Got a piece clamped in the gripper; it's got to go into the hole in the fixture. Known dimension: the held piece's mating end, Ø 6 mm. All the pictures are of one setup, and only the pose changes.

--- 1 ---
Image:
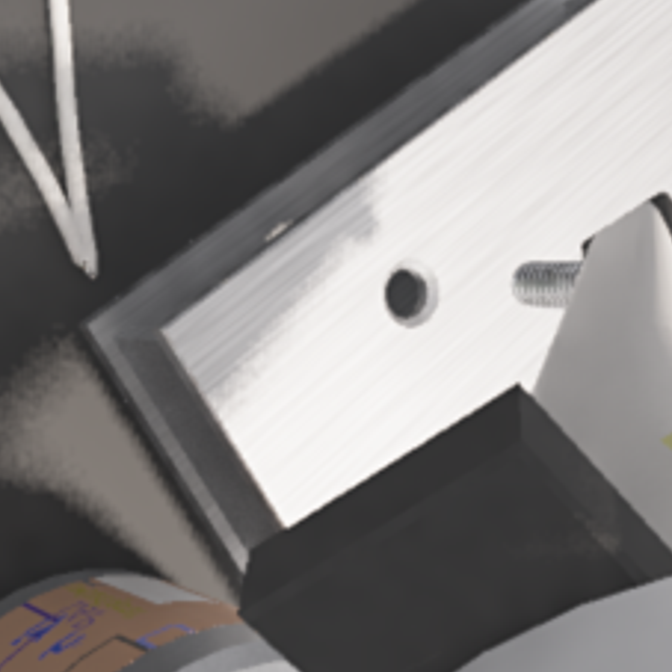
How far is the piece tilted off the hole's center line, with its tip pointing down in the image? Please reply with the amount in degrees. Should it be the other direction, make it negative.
0
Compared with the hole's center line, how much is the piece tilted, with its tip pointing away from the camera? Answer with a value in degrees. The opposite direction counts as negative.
0

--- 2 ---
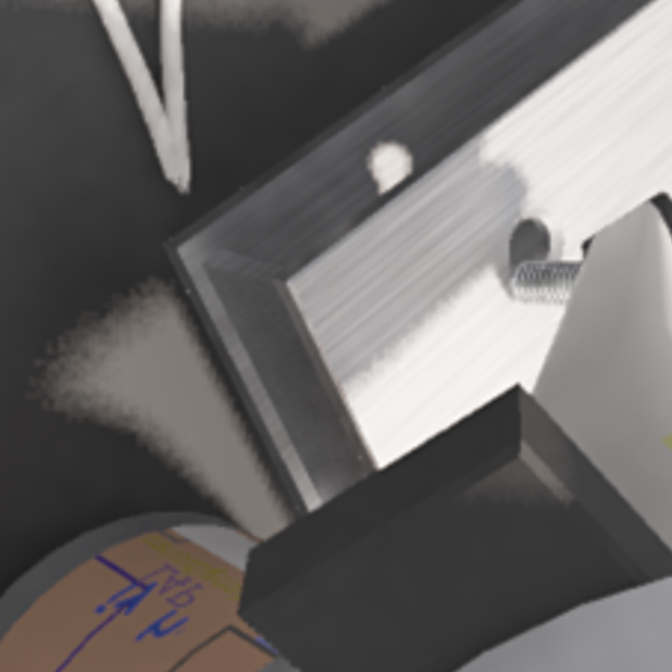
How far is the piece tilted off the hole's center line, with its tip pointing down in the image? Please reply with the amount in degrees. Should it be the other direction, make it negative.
9
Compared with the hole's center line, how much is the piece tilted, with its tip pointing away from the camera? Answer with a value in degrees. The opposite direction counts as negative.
7

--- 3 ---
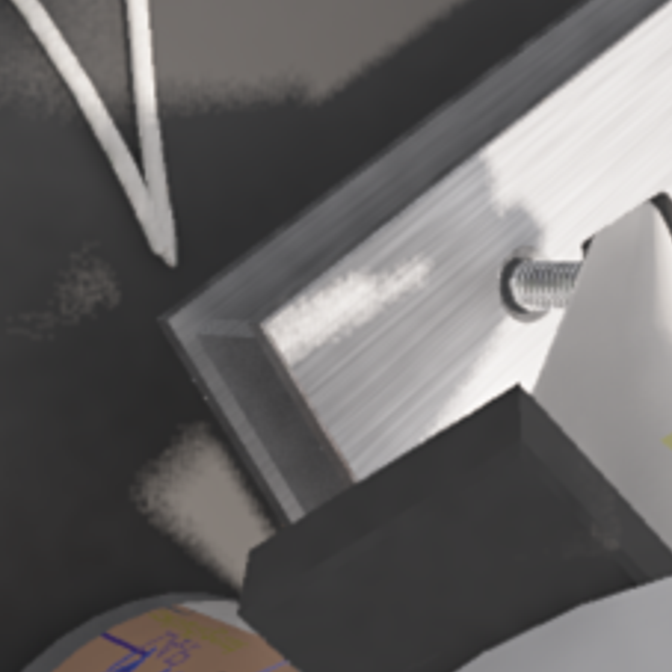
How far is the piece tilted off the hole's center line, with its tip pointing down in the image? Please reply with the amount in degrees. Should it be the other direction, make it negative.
0
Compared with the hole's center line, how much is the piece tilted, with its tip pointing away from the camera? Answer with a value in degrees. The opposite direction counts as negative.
0

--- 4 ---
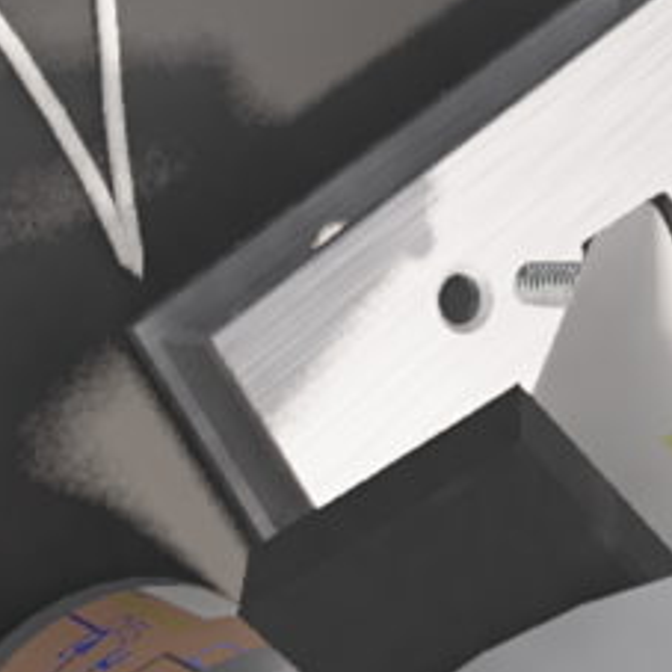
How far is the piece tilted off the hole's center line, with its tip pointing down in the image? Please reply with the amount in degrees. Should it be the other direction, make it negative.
1
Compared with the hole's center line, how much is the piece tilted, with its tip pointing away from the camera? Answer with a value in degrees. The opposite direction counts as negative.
0

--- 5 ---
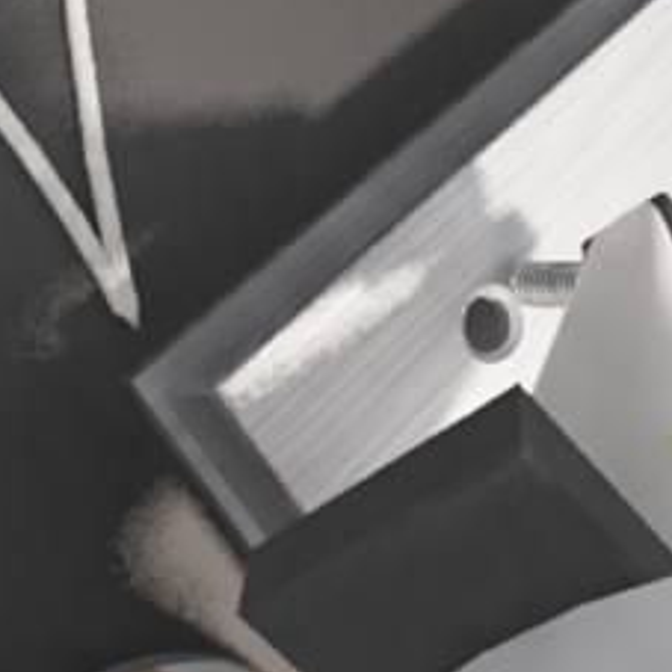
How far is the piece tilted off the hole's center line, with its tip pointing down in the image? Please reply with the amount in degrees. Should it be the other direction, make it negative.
-1
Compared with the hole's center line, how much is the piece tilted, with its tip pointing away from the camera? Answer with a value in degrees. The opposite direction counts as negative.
-2

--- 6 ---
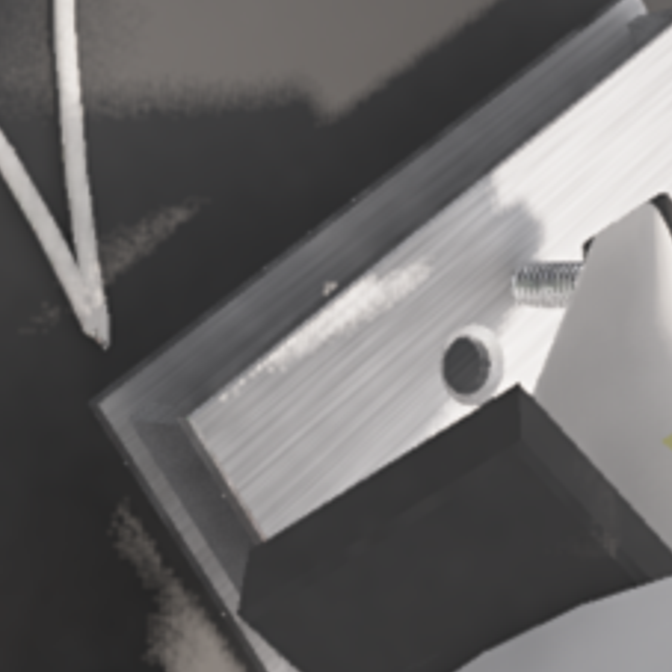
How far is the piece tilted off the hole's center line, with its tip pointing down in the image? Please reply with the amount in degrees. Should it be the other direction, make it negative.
0
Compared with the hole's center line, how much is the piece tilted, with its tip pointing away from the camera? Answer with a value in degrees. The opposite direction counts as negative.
0

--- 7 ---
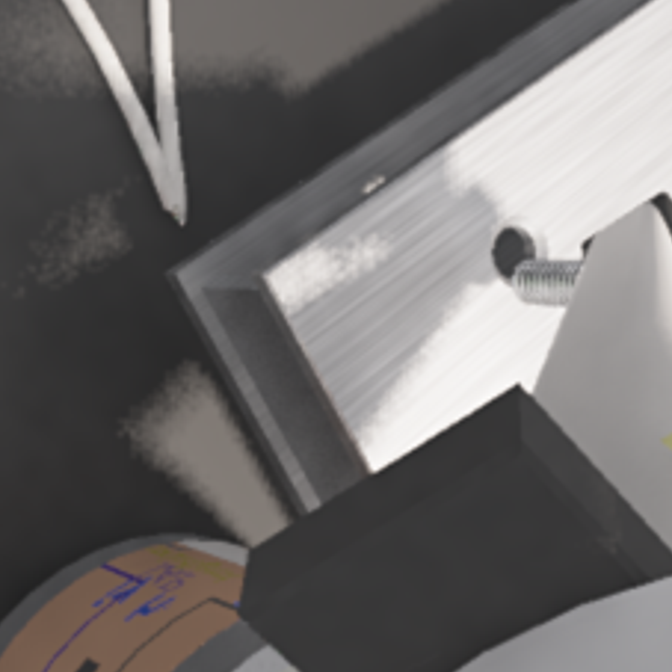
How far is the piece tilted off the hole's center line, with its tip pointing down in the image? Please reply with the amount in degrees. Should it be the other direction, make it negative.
0
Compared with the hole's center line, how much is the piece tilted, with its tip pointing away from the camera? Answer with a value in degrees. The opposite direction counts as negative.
0

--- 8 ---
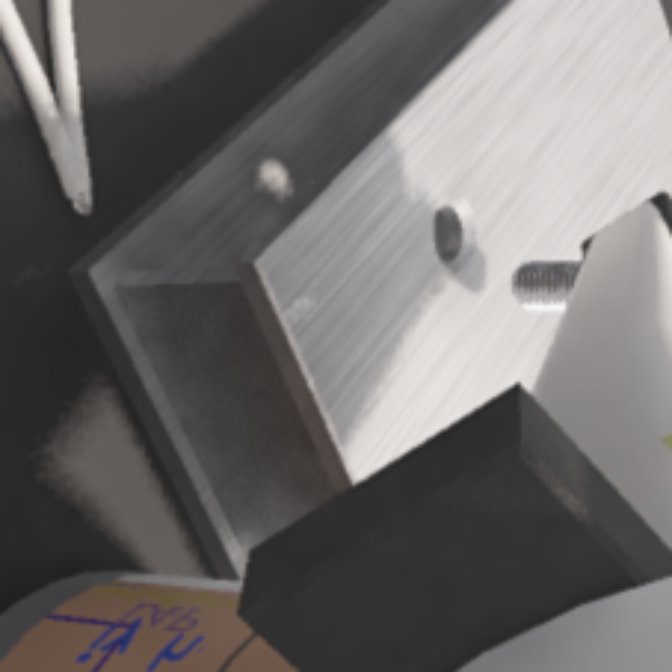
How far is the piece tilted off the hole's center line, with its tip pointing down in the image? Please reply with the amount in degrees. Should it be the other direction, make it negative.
-1
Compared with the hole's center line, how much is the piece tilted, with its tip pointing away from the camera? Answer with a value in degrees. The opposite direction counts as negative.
22
